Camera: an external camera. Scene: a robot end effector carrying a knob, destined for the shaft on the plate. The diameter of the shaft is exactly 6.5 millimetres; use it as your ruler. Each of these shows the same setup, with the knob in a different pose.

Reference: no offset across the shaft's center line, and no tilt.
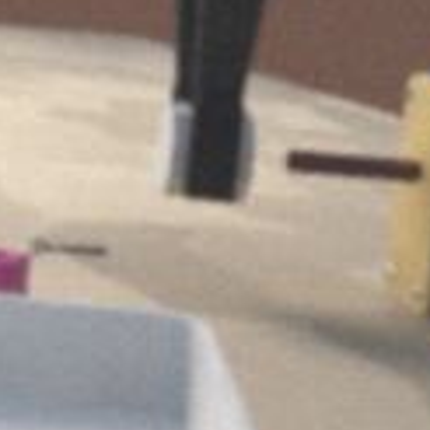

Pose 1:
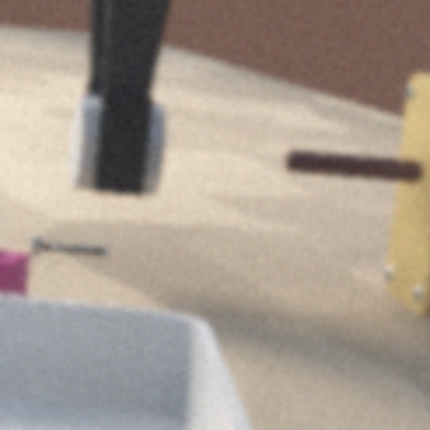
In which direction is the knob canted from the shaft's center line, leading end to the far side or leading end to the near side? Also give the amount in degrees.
0°

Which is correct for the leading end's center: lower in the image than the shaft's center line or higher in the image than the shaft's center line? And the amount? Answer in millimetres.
lower, 0.3 mm

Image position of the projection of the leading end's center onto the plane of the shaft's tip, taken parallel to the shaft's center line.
(285, 161)
